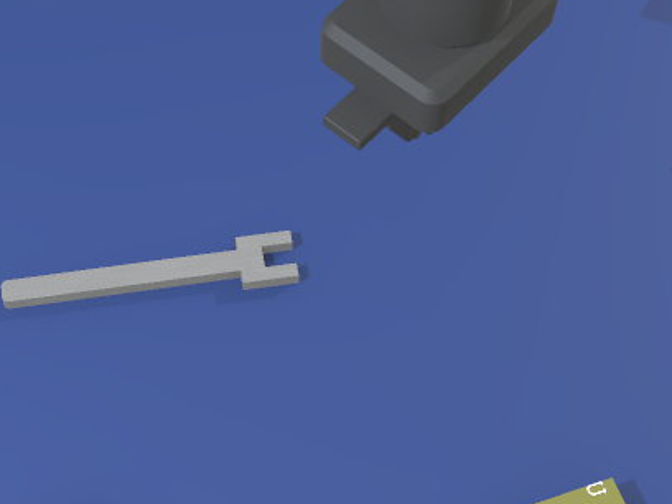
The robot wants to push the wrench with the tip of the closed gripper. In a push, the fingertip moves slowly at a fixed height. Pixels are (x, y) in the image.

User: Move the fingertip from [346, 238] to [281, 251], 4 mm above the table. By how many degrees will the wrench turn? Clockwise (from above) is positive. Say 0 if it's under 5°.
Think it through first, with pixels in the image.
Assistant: In the image, it goes mostly left.
The center of mass is at [163, 273].
The push's line passes through the center of mass.
Pushing left, through the center of mass, slides it with almost no turn.
Answer: 0
